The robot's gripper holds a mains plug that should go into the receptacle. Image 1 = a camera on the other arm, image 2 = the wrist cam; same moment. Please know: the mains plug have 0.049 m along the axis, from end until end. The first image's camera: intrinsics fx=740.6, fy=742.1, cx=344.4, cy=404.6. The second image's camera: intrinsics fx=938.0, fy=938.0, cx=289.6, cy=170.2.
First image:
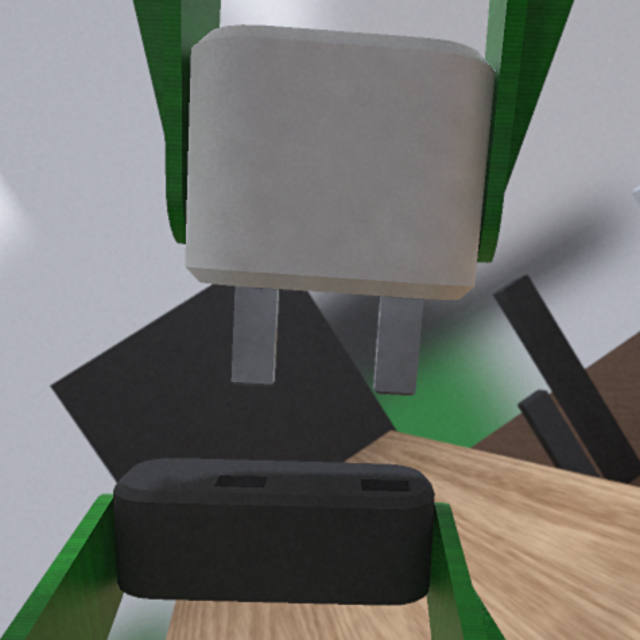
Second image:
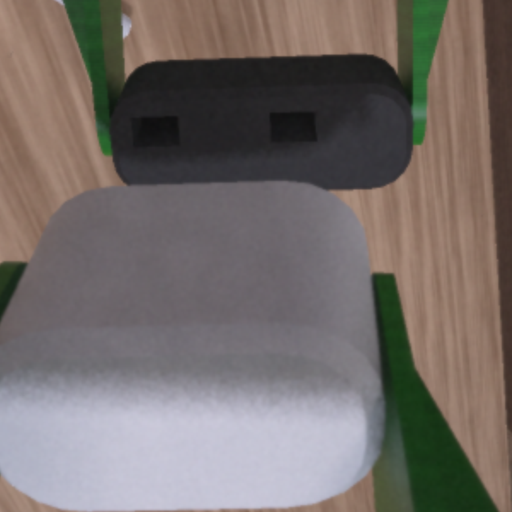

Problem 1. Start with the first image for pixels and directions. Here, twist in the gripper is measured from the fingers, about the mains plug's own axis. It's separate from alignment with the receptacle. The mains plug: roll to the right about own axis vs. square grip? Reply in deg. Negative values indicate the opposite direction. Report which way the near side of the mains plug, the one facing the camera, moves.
+4
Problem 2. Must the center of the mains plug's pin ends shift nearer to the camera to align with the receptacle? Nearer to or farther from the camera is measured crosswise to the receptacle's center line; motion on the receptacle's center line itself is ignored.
yes
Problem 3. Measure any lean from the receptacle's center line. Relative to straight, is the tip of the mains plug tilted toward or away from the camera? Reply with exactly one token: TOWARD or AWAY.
TOWARD
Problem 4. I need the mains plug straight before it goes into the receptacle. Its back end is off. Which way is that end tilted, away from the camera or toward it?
Away from the camera.
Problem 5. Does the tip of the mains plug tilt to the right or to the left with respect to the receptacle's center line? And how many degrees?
left, 2 deg
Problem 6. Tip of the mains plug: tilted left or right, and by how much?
Left by 2°
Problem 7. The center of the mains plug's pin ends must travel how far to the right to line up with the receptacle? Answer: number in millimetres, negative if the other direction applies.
-1.3
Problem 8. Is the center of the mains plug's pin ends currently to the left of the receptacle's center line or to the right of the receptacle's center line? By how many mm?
right, 1.3 mm
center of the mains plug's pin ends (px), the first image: [323, 388]
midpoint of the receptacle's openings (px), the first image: [313, 483]
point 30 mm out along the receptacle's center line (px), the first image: [317, 283]
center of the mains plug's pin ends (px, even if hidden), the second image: [216, 202]
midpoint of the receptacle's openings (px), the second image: [224, 129]
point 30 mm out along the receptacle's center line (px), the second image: [215, 217]
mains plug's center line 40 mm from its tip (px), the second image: [186, 379]
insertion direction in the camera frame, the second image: [-0.02, -0.42, 0.91]
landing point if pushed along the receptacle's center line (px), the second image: [220, 164]
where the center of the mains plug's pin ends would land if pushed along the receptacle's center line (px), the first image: [321, 470]
